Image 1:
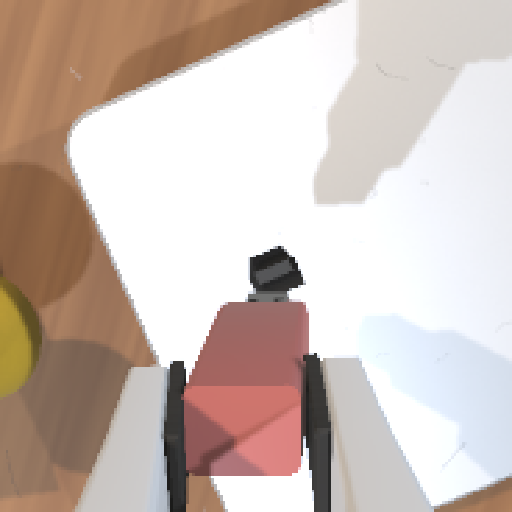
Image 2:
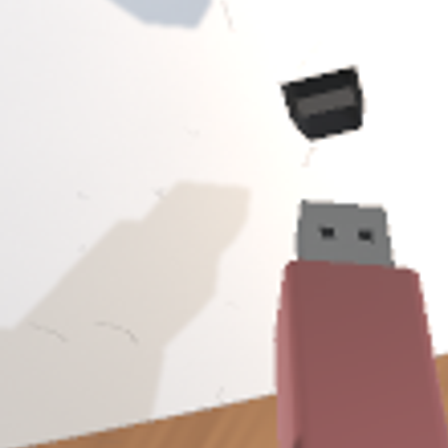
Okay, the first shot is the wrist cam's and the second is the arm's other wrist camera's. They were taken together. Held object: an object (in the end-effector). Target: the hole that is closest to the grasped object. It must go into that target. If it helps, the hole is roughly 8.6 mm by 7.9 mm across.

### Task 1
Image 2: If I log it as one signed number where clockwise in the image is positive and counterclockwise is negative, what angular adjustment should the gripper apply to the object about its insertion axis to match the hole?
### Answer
-21°

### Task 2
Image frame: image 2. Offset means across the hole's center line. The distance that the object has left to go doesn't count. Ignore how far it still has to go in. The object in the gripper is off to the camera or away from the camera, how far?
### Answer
To the camera, 1 mm.

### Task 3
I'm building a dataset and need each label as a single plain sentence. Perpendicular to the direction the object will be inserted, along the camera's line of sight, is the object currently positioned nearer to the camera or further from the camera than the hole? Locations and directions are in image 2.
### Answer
It is positioned nearer to the camera.
